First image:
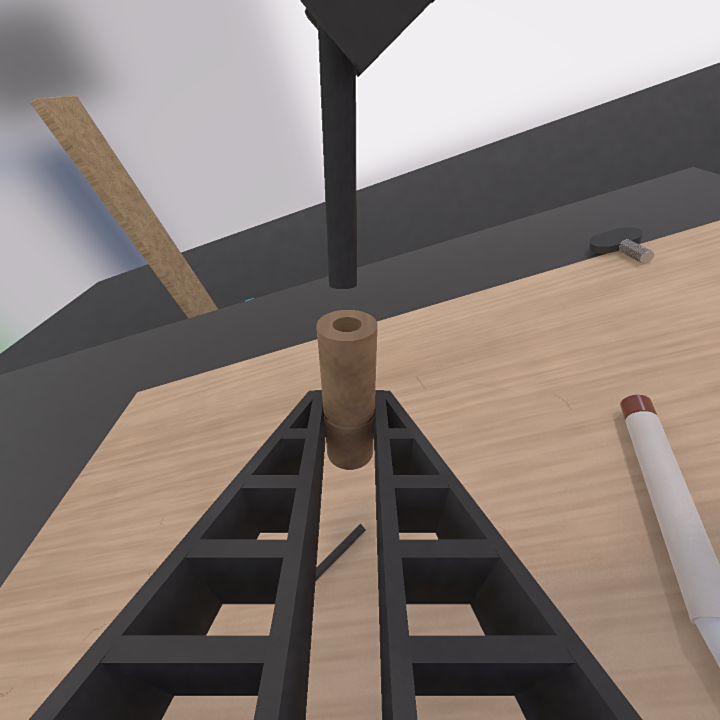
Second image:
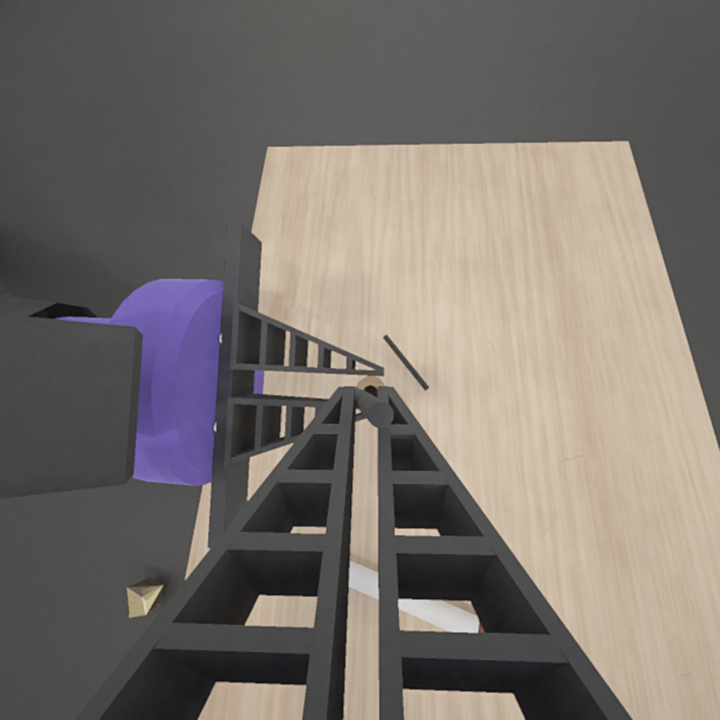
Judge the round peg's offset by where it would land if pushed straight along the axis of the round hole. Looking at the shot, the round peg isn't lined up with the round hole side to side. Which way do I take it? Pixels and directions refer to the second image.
Right

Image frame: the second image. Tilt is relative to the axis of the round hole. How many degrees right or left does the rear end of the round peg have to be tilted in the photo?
8° left.

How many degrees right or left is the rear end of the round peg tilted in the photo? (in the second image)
8° right.

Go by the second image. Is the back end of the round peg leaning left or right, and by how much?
Right, 8°
